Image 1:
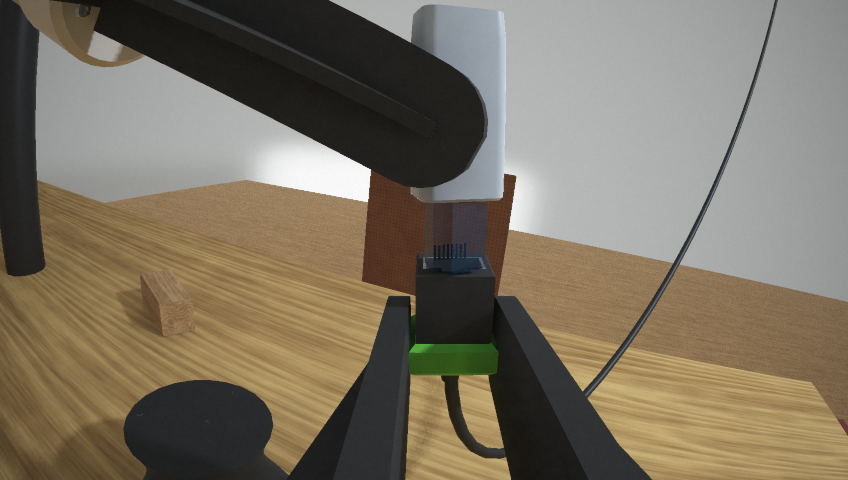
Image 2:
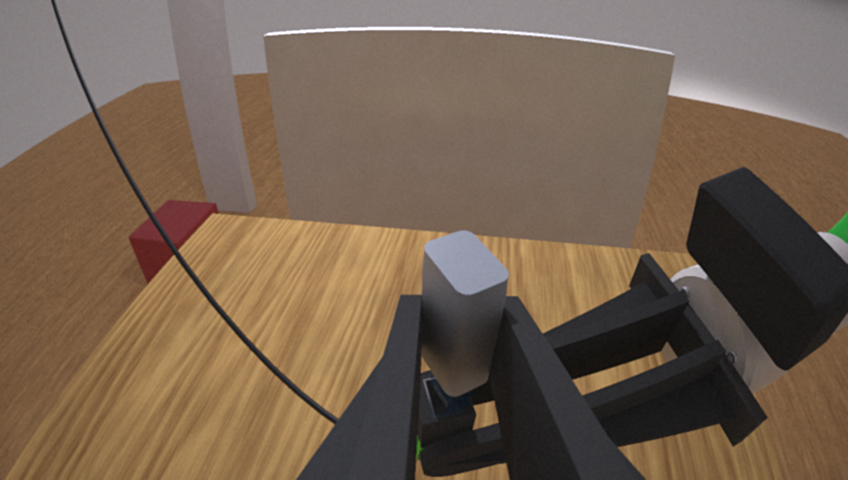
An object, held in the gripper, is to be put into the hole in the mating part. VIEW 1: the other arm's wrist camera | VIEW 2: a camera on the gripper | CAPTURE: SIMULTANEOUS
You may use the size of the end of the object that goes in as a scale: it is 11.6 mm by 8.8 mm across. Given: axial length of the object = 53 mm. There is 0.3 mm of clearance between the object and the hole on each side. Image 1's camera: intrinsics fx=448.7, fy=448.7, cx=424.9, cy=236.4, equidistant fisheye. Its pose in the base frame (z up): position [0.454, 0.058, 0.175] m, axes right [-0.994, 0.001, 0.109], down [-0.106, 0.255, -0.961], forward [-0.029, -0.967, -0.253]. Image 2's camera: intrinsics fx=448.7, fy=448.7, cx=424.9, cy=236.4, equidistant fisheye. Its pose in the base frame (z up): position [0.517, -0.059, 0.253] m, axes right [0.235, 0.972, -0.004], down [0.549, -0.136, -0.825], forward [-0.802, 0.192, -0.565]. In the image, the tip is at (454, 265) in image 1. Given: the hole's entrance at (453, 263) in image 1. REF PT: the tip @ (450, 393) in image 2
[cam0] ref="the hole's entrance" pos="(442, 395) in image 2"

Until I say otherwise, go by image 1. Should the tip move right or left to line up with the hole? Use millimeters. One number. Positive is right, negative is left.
-0.2
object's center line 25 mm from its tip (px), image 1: (456, 149)
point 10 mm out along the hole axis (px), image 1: (454, 218)
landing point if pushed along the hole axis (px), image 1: (454, 266)
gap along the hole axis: 0.2 mm
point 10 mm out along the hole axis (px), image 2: (443, 377)
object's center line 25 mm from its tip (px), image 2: (456, 343)
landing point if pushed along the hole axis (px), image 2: (450, 393)
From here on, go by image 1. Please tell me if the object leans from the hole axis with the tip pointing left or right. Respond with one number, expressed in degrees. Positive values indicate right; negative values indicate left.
0
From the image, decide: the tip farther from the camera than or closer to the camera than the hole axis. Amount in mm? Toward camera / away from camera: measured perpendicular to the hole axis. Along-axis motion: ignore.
2.4 mm closer
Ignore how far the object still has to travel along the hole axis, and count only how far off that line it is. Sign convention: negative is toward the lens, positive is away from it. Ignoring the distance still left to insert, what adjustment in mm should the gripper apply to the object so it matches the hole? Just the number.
2.4
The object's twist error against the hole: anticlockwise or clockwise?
The twist error is anticlockwise.
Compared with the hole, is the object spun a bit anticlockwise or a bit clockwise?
anticlockwise
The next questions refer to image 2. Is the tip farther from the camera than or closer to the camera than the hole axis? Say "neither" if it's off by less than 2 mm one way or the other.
neither
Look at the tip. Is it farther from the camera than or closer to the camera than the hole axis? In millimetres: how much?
0.9 mm farther
